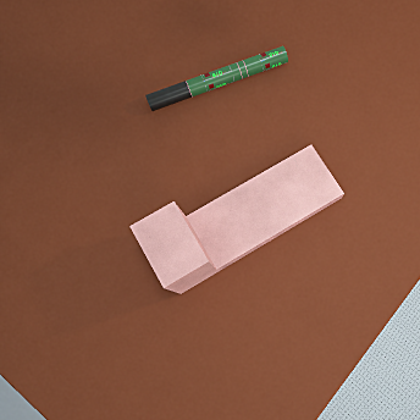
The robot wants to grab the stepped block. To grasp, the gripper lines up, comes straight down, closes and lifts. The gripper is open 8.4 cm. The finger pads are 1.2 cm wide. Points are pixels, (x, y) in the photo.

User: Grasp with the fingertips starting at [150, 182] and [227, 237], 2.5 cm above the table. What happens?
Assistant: A finger catches its edge, and pushes it aside.
